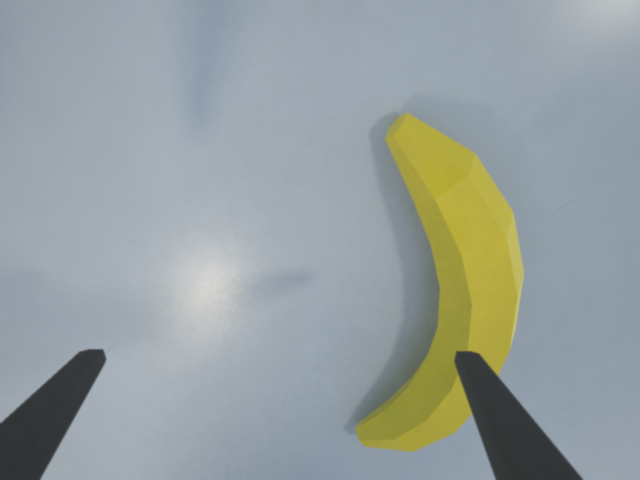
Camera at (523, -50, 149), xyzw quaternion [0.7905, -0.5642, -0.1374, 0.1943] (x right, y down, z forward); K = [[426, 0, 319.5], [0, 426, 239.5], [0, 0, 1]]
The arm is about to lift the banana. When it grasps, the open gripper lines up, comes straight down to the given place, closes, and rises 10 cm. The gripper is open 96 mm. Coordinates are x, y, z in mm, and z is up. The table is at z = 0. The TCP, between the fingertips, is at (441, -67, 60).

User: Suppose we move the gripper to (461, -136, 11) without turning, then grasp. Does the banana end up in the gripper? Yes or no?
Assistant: Yes

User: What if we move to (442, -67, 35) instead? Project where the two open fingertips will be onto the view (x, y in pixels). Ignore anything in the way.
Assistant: (139, 299) and (434, 301)

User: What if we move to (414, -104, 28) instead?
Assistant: (235, 373) and (486, 374)

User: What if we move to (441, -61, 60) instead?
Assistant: (84, 349) and (437, 351)

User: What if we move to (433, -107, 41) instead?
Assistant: (251, 363) and (536, 364)
